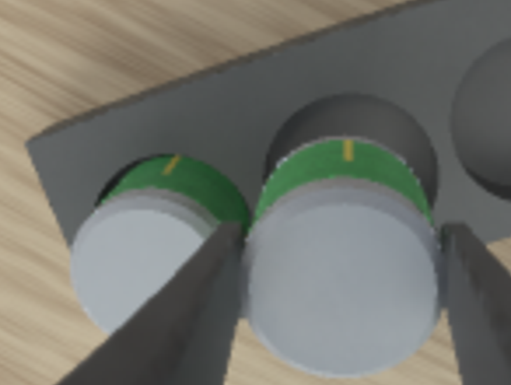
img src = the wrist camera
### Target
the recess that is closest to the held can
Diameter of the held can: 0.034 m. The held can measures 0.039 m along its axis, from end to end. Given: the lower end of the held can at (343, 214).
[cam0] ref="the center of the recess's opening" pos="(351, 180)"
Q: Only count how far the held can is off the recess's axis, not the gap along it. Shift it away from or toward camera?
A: Toward
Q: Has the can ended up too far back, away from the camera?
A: Yes
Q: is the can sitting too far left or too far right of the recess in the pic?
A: too far left
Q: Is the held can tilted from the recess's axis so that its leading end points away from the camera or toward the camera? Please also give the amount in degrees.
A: 0 degrees
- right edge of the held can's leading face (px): (416, 212)
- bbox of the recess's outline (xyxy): [263, 93, 438, 261]
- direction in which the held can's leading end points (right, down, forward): [0.00, -0.25, 0.97]
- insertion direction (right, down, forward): [0.00, -0.25, 0.97]
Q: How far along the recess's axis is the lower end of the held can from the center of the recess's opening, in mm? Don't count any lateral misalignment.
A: Can't tell exactly from this far: roughly 0 to 19 mm. A closer look would help.
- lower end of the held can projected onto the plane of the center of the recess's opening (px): (343, 194)
